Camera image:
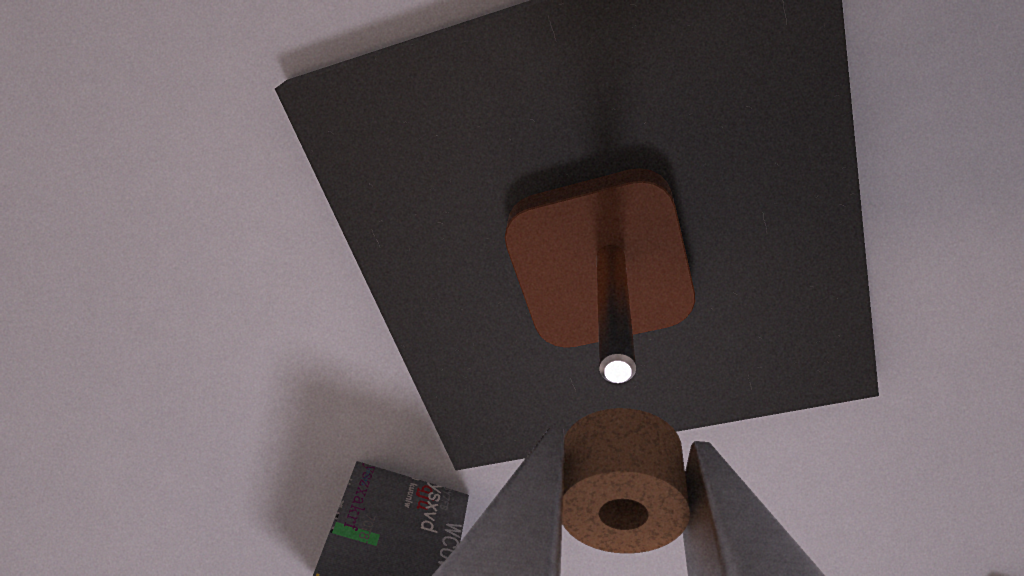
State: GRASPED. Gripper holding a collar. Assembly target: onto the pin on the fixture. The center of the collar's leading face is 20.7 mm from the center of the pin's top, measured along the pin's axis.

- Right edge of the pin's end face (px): (630, 371)
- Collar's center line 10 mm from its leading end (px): (623, 497)
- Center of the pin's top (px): (617, 371)
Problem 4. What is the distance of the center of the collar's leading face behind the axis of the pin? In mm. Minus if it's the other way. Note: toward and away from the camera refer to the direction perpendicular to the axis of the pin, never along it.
0.7
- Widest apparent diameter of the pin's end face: 26 px
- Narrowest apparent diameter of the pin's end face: 21 px
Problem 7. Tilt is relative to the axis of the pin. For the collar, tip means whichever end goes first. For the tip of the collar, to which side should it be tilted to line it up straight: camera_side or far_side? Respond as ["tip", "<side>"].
["tip", "far_side"]
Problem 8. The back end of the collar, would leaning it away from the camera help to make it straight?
No
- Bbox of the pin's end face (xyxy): [604, 361, 630, 382]
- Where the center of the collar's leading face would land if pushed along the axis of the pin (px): (617, 374)
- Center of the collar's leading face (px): (621, 449)
